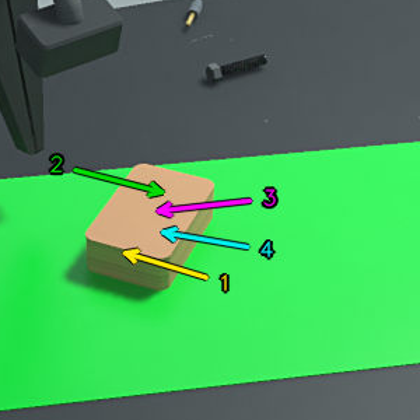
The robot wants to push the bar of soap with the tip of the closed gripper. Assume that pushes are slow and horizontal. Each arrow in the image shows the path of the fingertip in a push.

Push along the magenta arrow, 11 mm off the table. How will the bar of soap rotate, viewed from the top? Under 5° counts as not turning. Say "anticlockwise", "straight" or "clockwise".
anticlockwise
